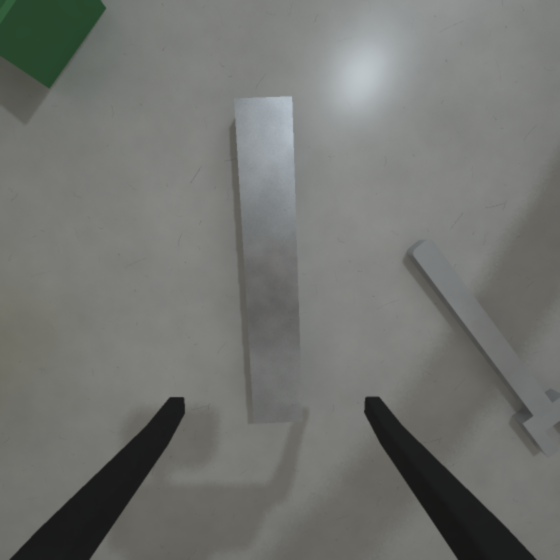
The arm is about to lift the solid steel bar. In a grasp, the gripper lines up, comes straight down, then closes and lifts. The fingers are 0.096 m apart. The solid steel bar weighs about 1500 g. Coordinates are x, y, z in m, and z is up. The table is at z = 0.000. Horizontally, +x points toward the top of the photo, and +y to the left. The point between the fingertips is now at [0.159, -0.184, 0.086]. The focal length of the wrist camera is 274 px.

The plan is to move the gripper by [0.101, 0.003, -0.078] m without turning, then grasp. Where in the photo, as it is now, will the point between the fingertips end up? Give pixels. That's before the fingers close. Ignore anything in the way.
[271, 222]

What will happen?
It swings in the fingers, since they grip too far from its center of mass.

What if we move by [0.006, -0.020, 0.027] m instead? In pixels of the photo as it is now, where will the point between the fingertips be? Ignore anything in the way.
[321, 428]

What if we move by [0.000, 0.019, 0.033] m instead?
[228, 453]
